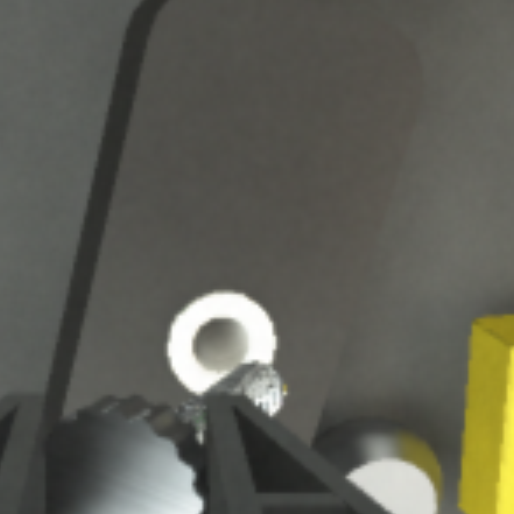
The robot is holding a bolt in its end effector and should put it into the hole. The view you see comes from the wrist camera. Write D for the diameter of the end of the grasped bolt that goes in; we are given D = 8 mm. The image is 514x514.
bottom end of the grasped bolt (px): (257, 388)
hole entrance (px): (222, 346)
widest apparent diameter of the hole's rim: 60 px
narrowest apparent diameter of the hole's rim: 56 px
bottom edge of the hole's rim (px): (221, 375)
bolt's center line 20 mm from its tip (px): (203, 430)
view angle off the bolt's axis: 24°
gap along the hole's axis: 24.0 mm
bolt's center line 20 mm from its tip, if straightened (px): (295, 443)
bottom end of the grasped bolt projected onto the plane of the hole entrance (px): (222, 338)

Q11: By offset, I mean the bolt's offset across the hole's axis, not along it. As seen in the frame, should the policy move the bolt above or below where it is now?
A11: Below

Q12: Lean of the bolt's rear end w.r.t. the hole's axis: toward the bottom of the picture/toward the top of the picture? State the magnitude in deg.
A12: 3° up
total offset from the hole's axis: 1.3 mm
